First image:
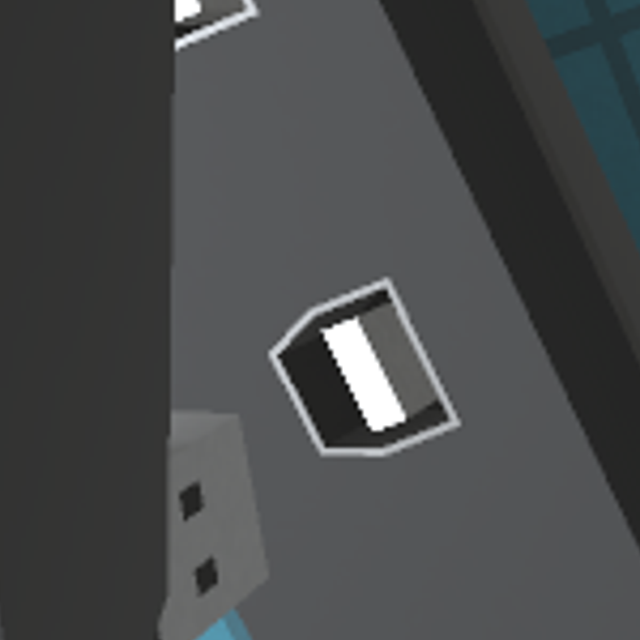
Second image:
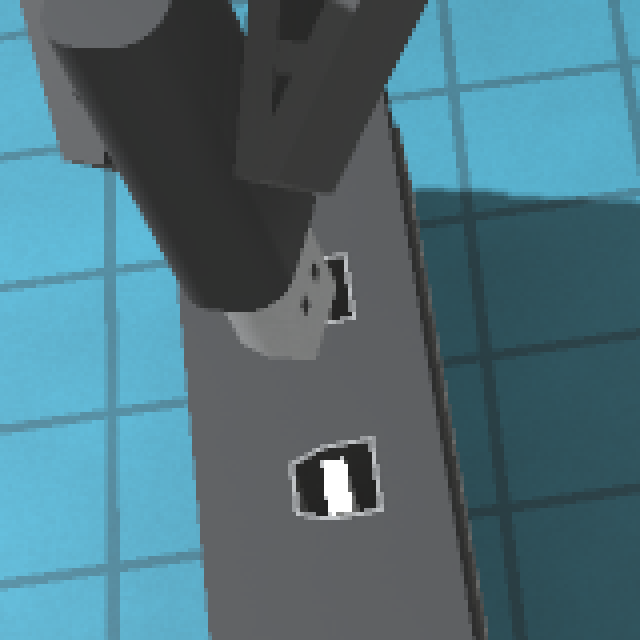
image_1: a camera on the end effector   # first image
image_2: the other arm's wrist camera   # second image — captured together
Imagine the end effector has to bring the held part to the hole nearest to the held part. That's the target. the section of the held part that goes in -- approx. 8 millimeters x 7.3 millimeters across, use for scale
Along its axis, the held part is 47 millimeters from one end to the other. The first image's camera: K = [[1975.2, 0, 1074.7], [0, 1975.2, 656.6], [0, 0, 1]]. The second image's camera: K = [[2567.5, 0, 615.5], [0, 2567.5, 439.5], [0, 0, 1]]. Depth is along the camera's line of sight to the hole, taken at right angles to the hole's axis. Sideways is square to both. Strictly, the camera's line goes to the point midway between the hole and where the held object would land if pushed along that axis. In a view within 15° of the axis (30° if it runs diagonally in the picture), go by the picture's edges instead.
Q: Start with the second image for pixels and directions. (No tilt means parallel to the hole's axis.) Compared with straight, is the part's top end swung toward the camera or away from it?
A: The top end is swung toward the camera.
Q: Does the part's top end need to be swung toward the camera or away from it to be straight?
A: The top end needs to be swung away from the camera.
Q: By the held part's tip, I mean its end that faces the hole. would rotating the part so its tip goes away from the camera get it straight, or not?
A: no
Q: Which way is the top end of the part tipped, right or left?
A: It's tipped left.
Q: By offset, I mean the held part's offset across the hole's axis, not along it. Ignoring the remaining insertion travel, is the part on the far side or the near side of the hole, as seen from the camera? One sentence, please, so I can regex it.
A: It is on the near side.
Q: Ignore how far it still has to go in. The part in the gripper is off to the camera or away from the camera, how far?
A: To the camera, 0.8 mm.
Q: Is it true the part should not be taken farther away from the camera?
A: No
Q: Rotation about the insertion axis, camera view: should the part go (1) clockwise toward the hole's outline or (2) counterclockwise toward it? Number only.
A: 2
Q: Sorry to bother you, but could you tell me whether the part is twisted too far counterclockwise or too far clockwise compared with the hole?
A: Clockwise
